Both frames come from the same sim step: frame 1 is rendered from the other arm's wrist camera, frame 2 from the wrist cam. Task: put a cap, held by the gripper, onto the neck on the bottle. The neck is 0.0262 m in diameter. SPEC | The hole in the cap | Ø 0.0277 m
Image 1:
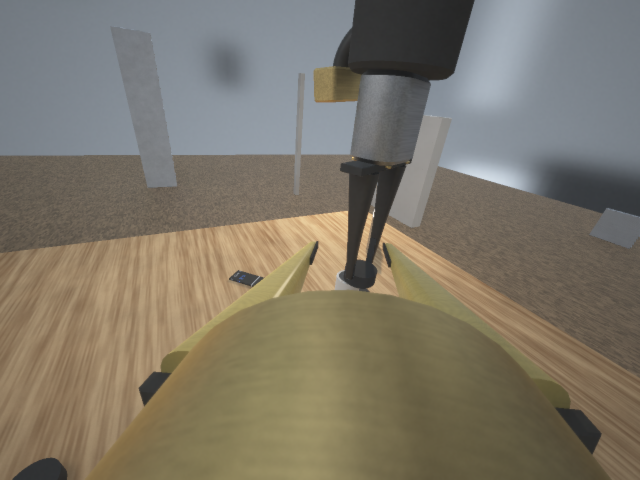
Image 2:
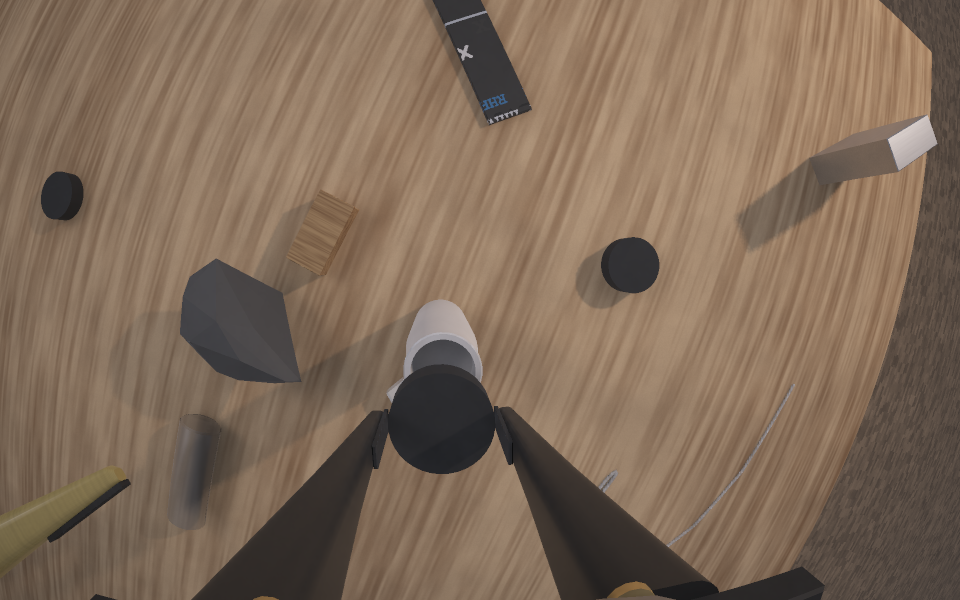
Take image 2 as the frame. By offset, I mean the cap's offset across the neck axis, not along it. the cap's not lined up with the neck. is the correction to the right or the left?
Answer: to the right

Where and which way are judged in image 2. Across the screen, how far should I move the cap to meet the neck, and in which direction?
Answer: 0.8 mm to the right

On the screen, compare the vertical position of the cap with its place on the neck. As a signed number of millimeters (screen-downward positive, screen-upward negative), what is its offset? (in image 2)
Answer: +12.5 mm
